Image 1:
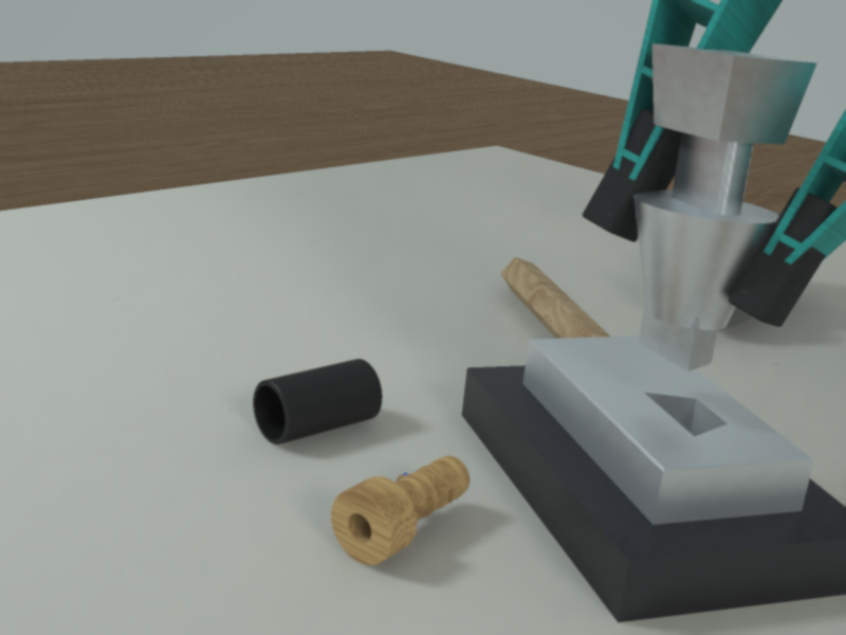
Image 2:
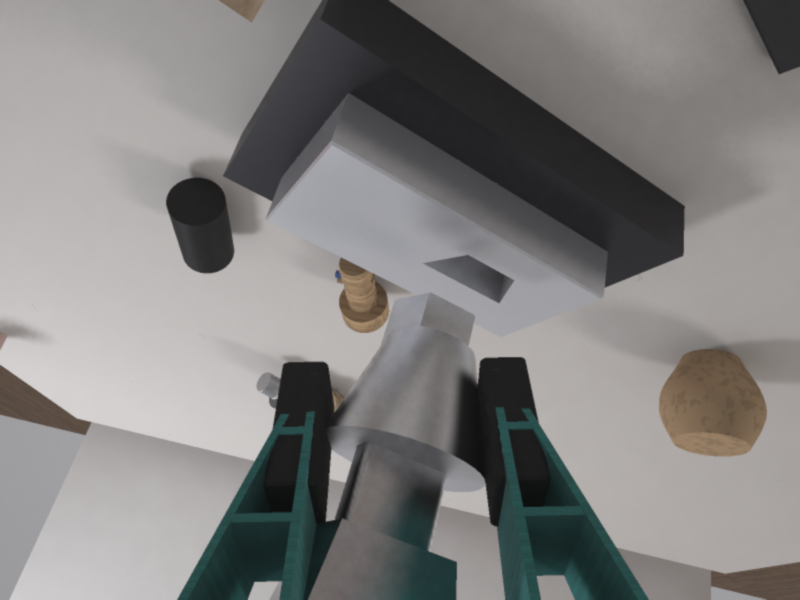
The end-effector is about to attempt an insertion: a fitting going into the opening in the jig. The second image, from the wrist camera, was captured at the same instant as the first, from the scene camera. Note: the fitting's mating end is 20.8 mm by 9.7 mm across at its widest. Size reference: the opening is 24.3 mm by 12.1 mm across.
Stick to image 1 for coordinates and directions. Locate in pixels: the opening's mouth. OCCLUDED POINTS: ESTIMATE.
(689, 412)
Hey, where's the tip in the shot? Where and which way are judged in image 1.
(678, 356)
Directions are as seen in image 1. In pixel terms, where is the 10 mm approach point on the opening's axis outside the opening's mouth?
(697, 374)
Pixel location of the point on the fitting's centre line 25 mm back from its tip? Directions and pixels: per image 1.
(696, 256)
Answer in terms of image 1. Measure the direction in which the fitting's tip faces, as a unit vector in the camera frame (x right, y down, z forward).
[-0.10, 0.95, 0.29]
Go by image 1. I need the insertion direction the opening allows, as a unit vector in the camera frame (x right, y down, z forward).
[-0.09, 0.93, 0.35]
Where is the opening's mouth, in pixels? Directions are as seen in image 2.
(476, 276)
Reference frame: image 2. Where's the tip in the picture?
(442, 310)
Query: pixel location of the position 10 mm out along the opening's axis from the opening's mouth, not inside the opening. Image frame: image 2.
(469, 311)
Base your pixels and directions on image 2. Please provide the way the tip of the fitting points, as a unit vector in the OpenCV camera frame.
[0.26, -0.83, 0.49]
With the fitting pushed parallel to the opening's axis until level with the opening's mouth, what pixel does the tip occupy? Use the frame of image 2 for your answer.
(451, 267)
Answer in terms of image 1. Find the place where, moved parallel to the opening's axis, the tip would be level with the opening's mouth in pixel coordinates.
(670, 401)
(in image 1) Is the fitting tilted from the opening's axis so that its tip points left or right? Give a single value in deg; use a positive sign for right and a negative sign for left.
1
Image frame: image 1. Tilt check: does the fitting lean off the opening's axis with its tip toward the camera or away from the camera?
Toward
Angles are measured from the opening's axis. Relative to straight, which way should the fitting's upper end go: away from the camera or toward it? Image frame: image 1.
Its upper end should go toward the camera.
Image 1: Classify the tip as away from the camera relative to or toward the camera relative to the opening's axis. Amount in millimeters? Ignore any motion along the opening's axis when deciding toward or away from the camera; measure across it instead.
4.1 mm away
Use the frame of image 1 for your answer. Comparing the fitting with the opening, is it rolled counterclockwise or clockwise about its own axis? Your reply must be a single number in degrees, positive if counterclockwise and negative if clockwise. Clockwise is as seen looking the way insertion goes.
4
